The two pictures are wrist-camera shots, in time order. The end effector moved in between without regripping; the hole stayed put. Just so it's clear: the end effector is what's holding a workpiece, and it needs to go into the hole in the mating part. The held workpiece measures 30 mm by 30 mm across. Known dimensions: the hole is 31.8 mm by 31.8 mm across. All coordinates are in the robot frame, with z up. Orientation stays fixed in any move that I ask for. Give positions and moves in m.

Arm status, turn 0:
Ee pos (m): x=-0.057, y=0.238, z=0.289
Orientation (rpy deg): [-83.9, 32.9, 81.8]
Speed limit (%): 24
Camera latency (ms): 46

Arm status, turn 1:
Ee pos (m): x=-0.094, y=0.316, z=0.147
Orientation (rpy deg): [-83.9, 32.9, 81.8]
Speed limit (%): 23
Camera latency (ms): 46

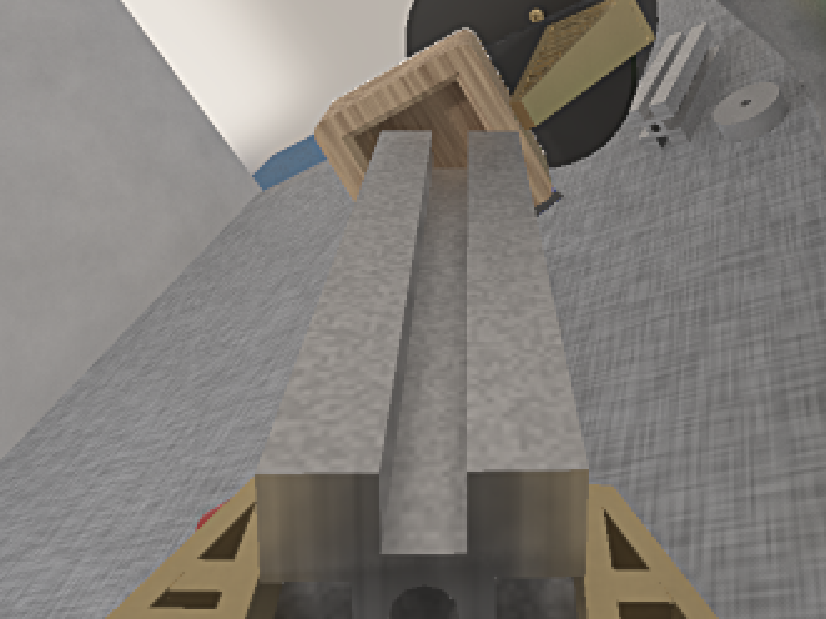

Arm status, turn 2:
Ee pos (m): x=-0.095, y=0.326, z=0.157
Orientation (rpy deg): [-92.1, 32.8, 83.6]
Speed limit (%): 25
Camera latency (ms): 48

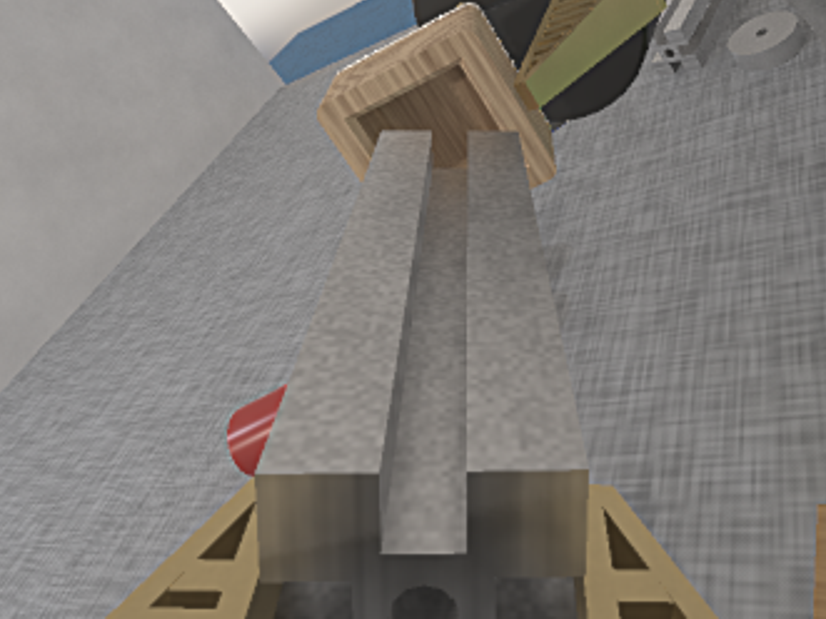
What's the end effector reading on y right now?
0.326 m

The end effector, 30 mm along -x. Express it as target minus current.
x=-0.030, y=0.000, z=0.000
